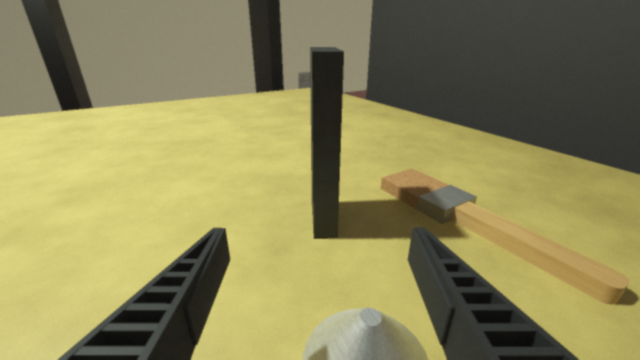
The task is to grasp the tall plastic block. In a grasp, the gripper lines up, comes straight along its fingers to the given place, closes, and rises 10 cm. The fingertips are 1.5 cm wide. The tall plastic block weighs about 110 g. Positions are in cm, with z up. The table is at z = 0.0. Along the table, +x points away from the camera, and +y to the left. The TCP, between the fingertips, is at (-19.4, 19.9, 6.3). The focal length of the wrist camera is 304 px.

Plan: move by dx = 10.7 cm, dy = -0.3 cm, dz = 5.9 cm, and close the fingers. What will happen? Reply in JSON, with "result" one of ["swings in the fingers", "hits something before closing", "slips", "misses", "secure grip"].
{"result": "secure grip"}

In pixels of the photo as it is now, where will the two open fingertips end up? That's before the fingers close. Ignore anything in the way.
(268, 56) and (381, 56)

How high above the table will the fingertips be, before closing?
12.2 cm

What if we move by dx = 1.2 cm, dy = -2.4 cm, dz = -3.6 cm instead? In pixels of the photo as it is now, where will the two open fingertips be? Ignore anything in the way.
(296, 290) and (444, 290)

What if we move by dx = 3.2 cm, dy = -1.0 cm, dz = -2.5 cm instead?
(271, 243) and (405, 243)
